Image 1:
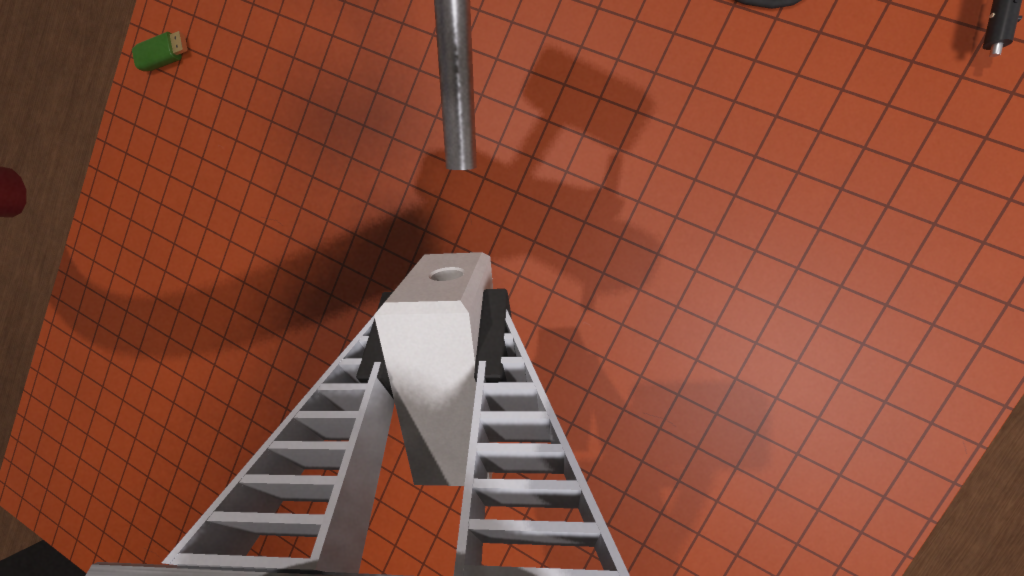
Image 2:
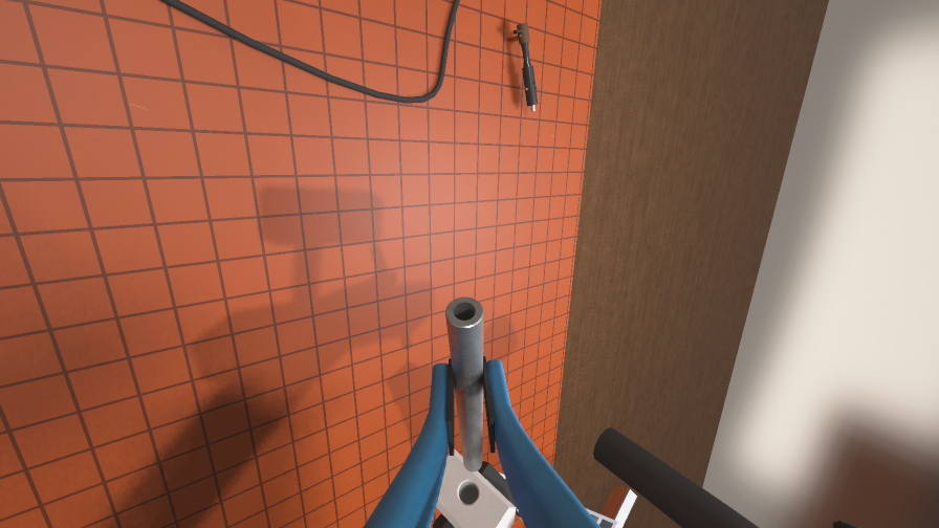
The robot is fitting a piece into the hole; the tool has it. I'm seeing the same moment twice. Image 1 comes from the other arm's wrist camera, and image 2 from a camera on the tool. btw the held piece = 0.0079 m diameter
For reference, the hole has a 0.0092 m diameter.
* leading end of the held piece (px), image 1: x=461, y=167
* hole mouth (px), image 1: x=446, y=273
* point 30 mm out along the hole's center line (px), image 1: x=431, y=164
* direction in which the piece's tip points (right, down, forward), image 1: [0.00, 0.91, 0.42]
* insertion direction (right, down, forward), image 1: [0.07, 0.91, 0.41]
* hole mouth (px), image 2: x=468, y=492
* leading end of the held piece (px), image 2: x=472, y=461
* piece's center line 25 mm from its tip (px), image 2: x=471, y=441
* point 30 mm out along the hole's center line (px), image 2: x=462, y=478
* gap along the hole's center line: 28.8 mm
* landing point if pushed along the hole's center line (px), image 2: x=476, y=476
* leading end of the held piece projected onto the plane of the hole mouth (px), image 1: x=473, y=271
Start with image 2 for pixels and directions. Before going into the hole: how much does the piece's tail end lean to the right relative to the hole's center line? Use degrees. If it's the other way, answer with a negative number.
3
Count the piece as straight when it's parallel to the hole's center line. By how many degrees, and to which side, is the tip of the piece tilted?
3° to the left
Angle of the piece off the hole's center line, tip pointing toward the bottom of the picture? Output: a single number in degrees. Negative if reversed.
2
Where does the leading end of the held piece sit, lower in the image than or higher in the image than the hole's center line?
higher
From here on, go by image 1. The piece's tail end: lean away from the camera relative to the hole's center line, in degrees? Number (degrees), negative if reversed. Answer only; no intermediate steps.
-2
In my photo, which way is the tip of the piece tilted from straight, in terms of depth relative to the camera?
Away from the camera
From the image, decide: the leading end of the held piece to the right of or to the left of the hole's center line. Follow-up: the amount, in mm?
7.5 mm right
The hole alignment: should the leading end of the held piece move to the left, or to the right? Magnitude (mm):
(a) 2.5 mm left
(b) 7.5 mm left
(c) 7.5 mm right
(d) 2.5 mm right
b
